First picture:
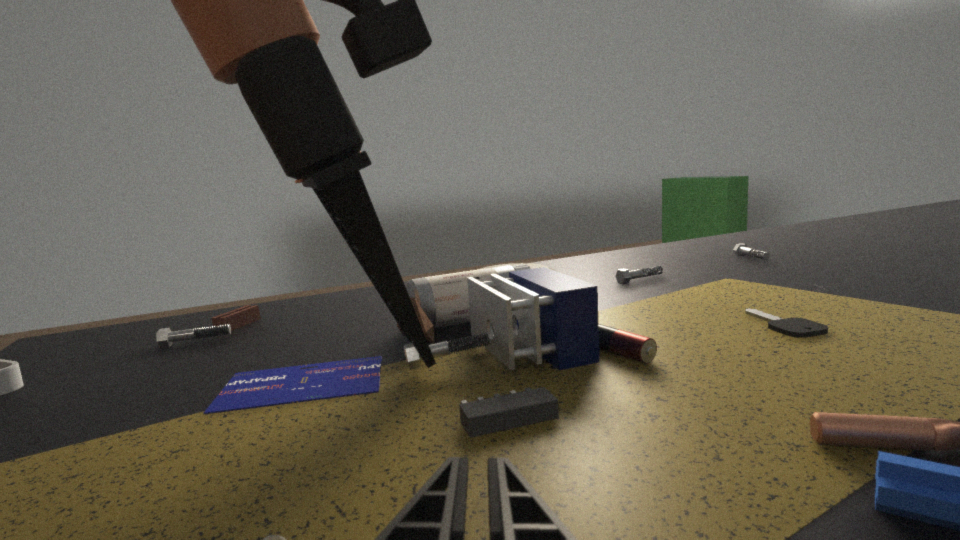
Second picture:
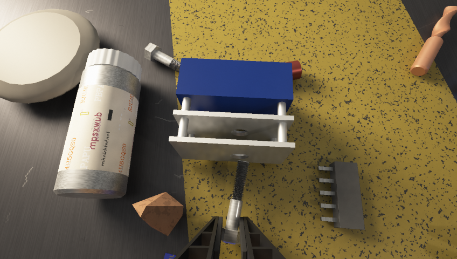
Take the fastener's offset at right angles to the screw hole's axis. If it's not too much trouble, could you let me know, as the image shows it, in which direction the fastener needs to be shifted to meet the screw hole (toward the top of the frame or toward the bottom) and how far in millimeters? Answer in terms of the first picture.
Toward the top of the frame, 5.1 mm
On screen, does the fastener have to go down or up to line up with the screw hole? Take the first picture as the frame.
Up
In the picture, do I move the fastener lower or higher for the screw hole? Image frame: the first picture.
Move it higher in the picture.
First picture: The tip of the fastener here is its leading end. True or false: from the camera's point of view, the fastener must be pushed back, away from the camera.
True
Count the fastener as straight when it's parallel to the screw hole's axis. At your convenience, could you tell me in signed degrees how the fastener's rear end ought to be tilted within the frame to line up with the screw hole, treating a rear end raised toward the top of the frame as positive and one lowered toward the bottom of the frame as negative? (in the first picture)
+3.1°
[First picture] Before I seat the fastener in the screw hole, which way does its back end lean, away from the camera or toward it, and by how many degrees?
Away from the camera, by 9.2 degrees.
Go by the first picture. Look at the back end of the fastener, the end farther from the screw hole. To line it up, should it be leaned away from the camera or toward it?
Toward it
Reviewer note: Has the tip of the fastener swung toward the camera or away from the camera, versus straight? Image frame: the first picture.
The tip has swung 9.2° toward the camera.
